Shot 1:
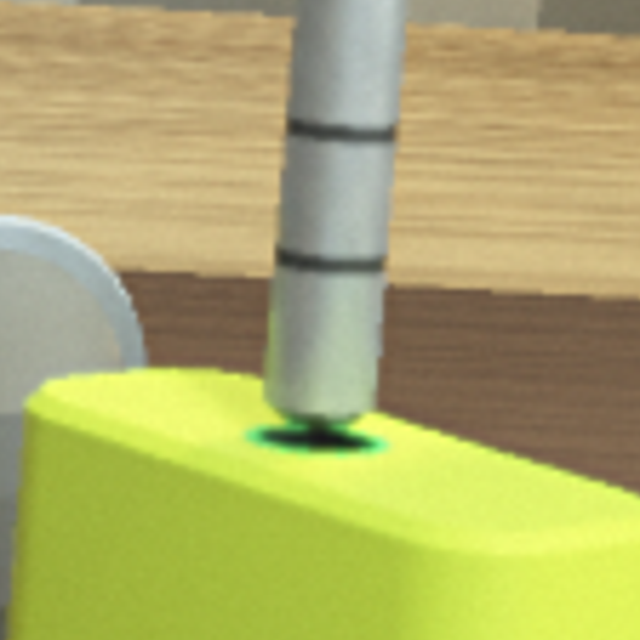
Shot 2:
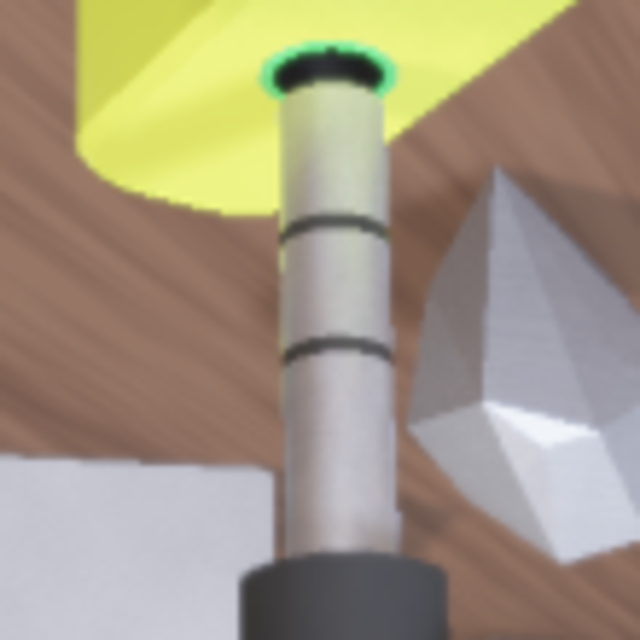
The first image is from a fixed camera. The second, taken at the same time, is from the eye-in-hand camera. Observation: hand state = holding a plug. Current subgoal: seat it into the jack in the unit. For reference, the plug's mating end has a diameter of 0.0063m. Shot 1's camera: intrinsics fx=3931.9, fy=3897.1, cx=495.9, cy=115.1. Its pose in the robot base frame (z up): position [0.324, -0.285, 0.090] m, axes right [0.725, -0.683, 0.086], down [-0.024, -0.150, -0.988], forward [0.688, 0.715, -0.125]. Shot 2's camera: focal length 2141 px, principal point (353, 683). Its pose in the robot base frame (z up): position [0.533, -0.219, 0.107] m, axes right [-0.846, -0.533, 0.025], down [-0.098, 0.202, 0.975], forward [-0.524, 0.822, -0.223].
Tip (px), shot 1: (317, 419)
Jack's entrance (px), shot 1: (316, 440)
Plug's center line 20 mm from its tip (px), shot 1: (345, 74)
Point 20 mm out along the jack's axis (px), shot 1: (345, 96)
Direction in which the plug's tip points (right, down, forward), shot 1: [-0.09, 0.99, 0.13]
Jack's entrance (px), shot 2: (328, 76)
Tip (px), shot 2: (330, 95)
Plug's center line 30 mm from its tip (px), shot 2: (343, 581)
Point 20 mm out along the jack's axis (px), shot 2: (336, 392)
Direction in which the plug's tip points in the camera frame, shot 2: [-0.03, -0.97, 0.22]
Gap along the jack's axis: 1.3 mm
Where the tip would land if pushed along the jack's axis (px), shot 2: (330, 76)
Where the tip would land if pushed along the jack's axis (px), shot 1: (315, 440)
